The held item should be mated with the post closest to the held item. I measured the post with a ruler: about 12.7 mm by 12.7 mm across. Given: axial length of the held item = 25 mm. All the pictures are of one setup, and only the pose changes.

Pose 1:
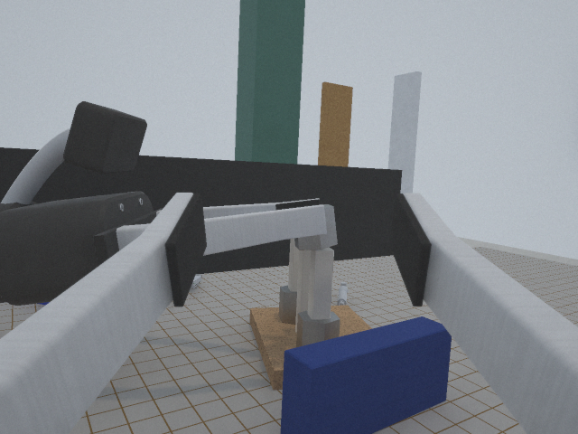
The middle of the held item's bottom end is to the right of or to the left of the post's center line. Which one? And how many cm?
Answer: 0.44 cm left
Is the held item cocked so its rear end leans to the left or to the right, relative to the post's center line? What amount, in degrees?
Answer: 9.3 degrees left
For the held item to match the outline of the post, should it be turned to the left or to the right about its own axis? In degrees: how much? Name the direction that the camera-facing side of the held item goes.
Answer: 2.7 degrees right

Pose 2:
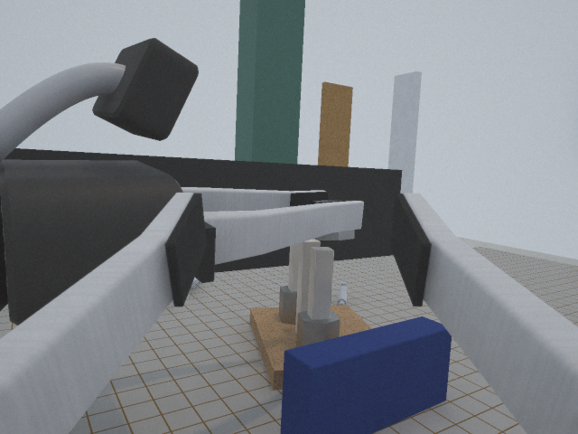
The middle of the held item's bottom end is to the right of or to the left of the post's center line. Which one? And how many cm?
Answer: 0.64 cm right
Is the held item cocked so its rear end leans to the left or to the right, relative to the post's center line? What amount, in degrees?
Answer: 4.1 degrees left
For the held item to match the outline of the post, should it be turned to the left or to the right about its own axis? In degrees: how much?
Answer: 2.9 degrees right

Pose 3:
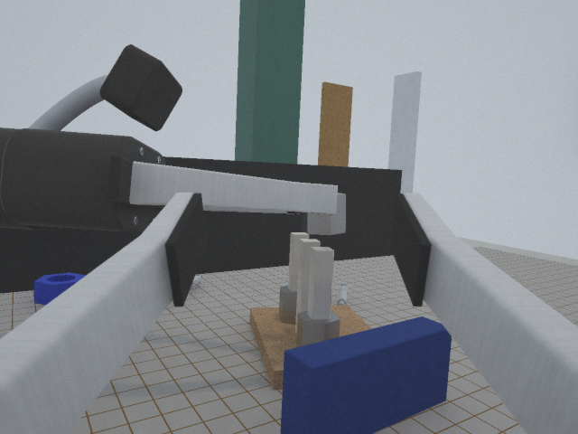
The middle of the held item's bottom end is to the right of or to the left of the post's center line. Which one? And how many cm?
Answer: 0.01 cm right
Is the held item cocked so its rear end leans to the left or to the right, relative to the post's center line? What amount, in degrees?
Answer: 2.8 degrees left
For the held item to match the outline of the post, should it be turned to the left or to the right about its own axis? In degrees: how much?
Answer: 0.1 degrees right

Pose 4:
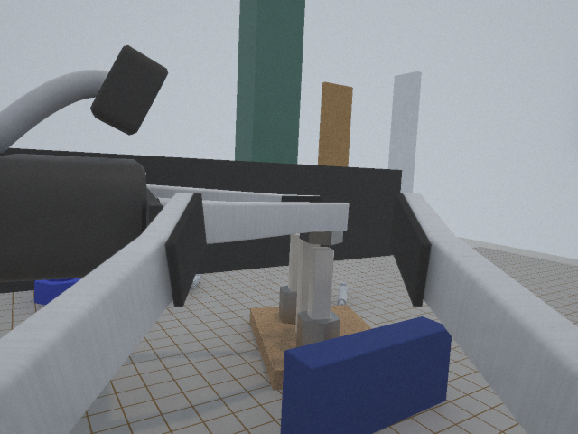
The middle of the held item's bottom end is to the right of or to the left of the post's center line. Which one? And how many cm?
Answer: 0.14 cm left
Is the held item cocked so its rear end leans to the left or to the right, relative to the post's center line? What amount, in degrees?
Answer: 0.9 degrees right
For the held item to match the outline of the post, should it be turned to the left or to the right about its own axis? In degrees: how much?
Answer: 10.3 degrees left

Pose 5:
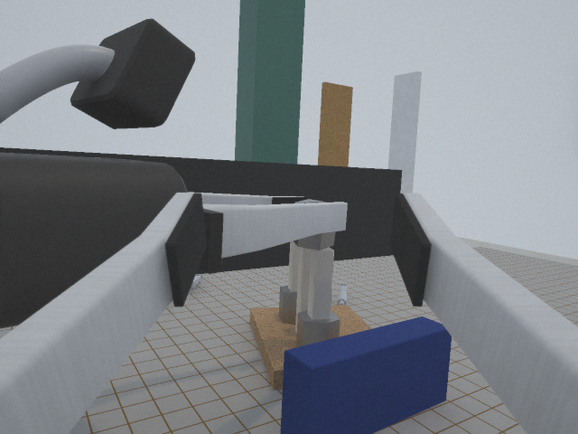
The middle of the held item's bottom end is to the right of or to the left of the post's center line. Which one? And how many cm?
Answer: 0.74 cm left
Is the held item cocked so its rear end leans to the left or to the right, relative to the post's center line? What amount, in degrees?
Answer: 4.4 degrees right
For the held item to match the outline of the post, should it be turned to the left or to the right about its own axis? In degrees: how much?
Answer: 6.4 degrees left

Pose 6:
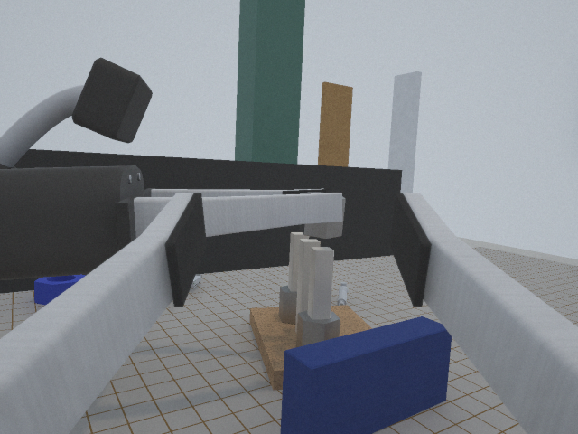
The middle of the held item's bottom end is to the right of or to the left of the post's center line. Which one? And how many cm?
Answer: 0.21 cm left
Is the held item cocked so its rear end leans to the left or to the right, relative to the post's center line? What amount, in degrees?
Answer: 2.1 degrees right
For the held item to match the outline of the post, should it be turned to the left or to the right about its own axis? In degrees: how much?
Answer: 1.4 degrees right
